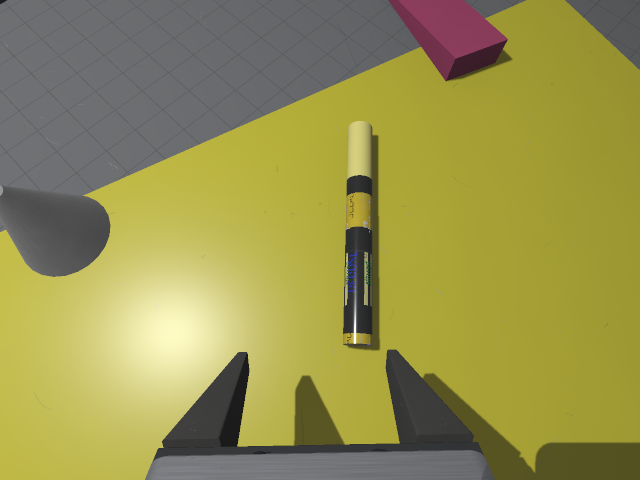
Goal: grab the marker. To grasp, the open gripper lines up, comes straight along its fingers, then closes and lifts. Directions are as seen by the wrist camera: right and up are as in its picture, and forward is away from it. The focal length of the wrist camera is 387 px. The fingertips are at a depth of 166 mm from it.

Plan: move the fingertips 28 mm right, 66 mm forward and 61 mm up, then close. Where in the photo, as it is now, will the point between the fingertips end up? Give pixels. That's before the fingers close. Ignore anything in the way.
(365, 223)

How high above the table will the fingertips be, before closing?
10 mm

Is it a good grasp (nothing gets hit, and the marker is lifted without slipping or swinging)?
Yes

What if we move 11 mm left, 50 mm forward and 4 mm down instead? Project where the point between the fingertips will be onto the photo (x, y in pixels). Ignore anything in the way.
(298, 340)

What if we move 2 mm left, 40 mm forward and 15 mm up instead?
(313, 308)
